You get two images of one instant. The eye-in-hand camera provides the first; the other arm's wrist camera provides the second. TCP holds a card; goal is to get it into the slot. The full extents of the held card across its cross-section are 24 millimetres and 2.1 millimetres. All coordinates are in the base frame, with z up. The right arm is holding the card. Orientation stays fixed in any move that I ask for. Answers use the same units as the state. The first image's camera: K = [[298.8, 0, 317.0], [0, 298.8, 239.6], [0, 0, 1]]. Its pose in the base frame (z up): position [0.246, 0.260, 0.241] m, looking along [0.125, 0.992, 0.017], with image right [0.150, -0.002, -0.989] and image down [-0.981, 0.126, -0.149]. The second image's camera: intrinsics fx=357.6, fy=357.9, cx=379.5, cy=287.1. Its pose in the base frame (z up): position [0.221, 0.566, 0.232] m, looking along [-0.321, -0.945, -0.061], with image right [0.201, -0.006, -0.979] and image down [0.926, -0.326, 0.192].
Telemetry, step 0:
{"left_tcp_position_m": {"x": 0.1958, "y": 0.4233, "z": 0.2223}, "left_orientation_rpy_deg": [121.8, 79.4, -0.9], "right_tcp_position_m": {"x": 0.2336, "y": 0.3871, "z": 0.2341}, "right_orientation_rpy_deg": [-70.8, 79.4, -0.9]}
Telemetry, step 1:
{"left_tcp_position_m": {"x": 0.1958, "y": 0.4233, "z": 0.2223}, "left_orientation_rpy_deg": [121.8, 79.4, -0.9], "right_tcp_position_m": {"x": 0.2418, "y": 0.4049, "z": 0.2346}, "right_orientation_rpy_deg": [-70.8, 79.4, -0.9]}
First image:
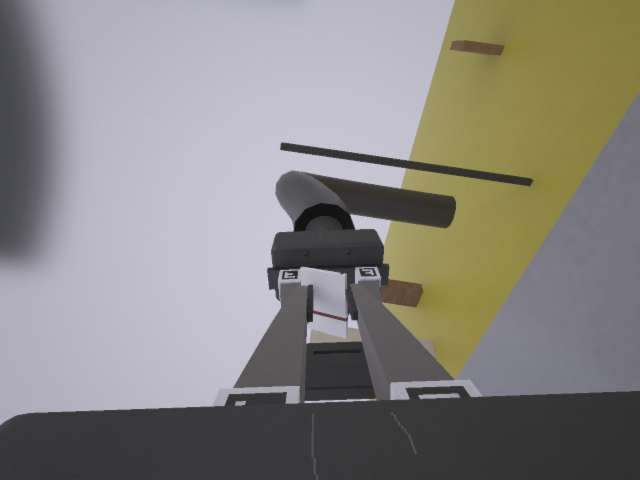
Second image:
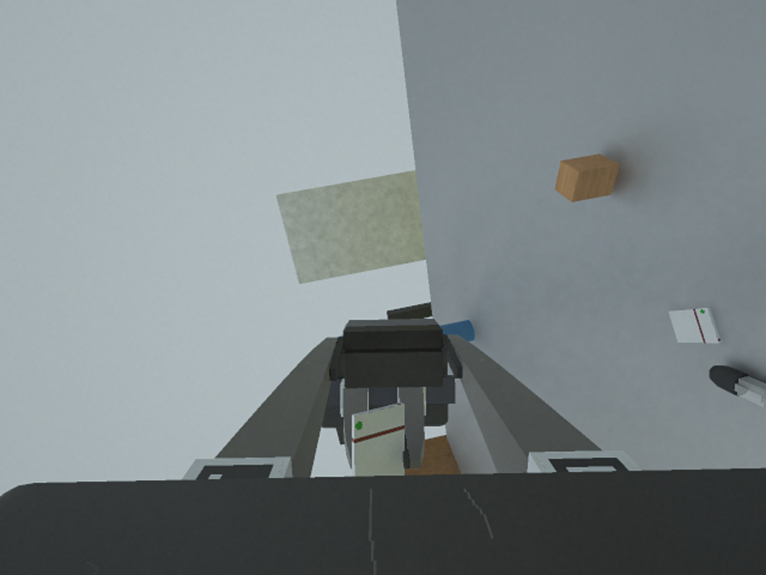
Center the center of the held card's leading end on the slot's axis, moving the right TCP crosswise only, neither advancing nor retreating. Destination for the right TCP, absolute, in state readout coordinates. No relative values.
{"x": 0.2428, "y": 0.4047, "z": 0.2288}
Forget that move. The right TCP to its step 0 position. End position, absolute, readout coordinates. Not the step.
{"x": 0.2336, "y": 0.3871, "z": 0.2341}
